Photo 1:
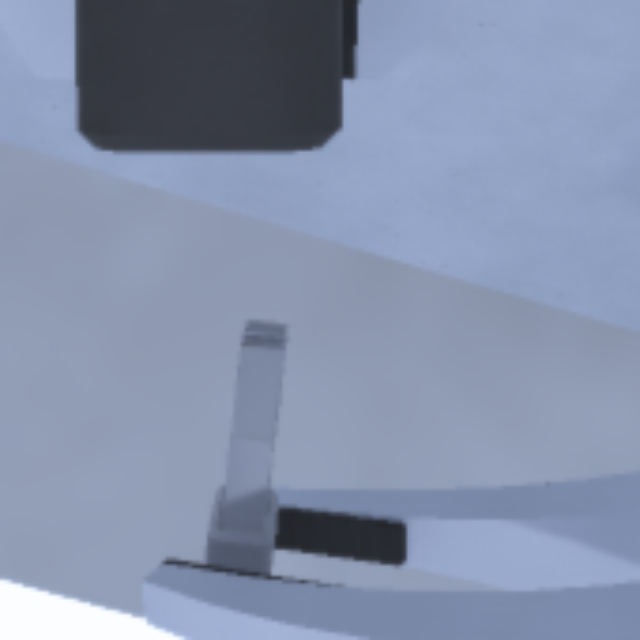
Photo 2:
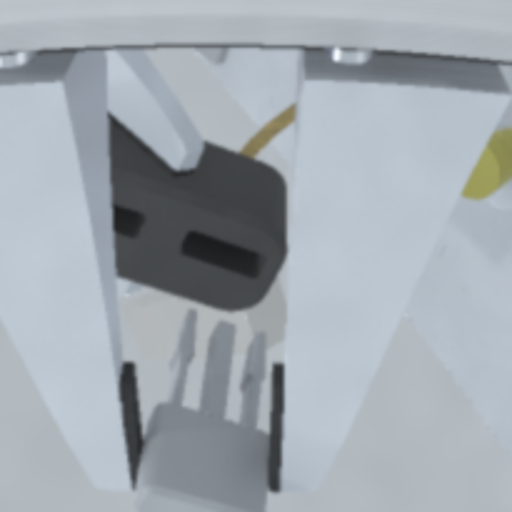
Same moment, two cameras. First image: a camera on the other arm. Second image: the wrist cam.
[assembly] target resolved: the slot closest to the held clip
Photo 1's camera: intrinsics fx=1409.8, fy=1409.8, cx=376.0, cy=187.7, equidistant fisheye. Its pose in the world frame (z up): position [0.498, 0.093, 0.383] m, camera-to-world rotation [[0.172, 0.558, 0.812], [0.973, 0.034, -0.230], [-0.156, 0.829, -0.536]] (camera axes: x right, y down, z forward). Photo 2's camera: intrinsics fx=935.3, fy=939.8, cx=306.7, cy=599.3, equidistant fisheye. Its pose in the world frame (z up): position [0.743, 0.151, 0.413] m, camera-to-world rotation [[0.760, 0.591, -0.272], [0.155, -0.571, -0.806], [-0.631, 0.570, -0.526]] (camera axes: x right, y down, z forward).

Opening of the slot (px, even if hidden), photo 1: (248, 116)
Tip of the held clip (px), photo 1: (265, 334)
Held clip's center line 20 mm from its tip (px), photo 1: (248, 479)
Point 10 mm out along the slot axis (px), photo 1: (249, 194)
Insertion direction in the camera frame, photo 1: [0.01, -0.99, -0.13]
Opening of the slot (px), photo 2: (223, 254)
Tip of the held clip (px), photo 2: (222, 330)
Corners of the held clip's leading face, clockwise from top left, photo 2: (189, 307), (266, 333), (255, 351), (179, 327)
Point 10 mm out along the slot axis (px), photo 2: (221, 281)
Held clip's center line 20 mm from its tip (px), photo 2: (212, 409)
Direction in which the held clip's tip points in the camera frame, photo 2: [0.04, -0.88, 0.48]
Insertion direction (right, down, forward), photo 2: [-0.02, -0.82, 0.58]
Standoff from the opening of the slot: 28 mm
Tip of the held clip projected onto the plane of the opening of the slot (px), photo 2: (229, 248)
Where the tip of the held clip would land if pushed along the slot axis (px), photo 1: (264, 116)
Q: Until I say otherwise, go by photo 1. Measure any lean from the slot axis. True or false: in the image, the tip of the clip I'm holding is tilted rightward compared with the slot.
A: True
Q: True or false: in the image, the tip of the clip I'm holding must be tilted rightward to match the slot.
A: False
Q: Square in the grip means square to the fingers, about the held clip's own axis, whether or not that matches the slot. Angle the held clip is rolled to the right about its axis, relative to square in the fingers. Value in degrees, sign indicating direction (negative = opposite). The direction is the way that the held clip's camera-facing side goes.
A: 21
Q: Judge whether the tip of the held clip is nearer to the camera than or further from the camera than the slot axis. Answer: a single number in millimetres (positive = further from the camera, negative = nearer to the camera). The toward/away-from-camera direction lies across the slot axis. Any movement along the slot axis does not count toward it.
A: 0
